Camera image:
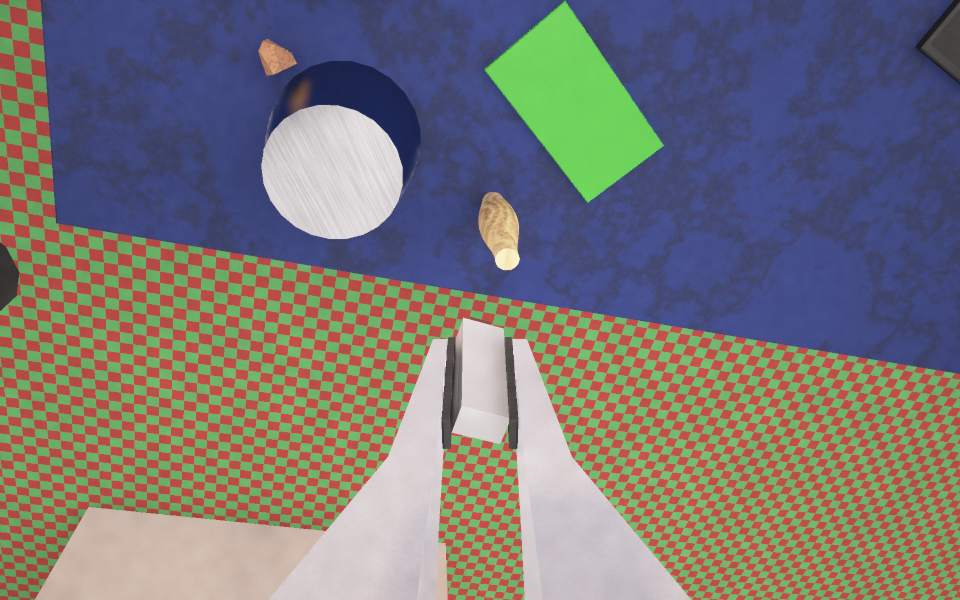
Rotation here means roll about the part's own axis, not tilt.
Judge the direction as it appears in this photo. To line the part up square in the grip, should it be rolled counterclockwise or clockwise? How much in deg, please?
counterclockwise, 18°
